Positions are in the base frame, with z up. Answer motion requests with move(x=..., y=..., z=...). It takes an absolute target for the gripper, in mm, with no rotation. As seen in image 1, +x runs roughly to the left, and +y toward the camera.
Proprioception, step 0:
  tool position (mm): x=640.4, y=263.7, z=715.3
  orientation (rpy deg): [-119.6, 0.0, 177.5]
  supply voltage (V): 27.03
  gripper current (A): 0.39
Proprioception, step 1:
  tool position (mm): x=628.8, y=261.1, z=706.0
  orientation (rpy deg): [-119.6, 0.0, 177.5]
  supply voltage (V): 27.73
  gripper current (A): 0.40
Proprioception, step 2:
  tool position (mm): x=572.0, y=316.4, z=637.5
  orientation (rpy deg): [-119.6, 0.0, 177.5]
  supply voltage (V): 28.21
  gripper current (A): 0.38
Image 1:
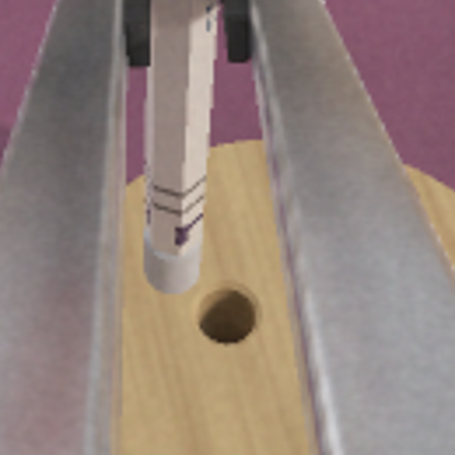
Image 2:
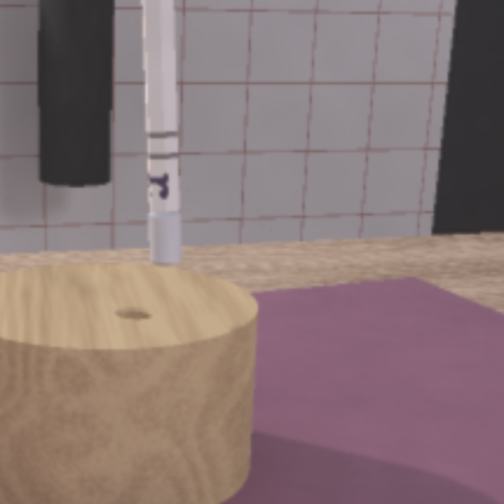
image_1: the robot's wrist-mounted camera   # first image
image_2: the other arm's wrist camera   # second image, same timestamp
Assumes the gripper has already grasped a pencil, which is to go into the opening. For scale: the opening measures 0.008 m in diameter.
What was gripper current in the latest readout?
0.38 A
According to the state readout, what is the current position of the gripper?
x=572.0, y=316.4, z=637.5
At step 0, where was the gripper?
x=640.4, y=263.7, z=715.3
